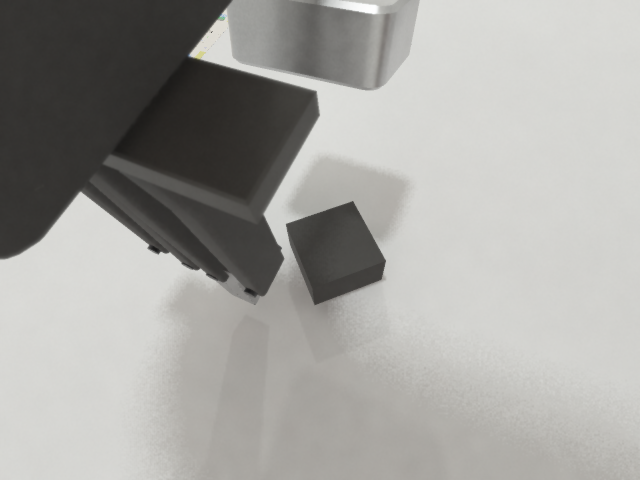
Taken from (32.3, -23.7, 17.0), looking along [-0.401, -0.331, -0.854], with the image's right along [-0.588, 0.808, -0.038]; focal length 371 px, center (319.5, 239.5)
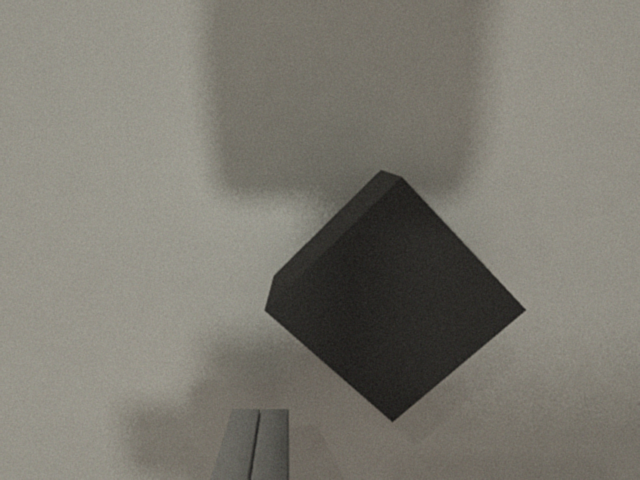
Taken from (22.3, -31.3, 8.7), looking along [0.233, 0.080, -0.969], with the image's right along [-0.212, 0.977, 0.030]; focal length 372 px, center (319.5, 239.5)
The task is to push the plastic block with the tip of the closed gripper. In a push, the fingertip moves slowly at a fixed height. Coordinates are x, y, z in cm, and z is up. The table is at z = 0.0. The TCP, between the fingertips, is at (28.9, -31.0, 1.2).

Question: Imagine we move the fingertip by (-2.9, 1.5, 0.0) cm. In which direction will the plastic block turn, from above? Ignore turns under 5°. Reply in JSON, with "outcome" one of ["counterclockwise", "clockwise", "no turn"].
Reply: {"outcome": "no turn"}
